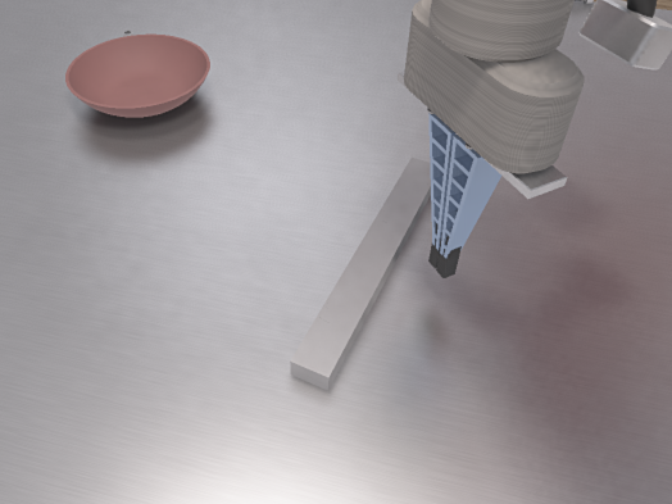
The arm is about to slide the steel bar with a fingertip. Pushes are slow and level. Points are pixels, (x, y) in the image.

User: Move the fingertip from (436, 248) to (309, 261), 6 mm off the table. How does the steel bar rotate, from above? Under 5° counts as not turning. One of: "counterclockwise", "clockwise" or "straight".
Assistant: counterclockwise
